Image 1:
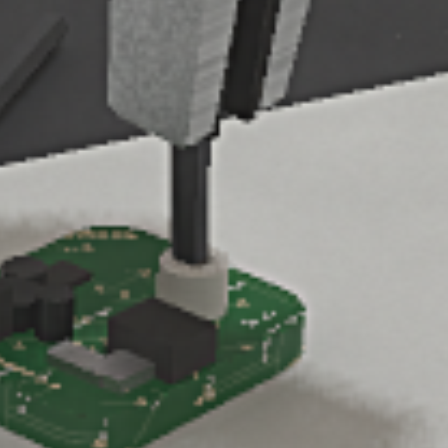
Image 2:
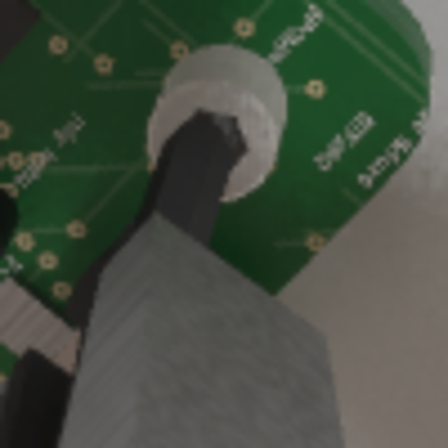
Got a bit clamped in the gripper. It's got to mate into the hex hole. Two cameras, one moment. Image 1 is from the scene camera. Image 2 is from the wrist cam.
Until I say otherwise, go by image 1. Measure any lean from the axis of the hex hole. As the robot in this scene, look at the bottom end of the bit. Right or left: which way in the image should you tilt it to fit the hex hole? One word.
left
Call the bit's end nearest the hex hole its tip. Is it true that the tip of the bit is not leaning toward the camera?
Yes
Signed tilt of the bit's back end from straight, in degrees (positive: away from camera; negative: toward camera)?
-8°
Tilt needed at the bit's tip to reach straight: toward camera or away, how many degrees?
Toward, 8°
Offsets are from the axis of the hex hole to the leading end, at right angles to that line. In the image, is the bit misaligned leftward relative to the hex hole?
Yes
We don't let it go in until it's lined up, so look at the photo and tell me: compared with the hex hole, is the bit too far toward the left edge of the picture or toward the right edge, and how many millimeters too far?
Toward the left edge, 0.7 mm
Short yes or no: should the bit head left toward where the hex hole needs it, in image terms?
No
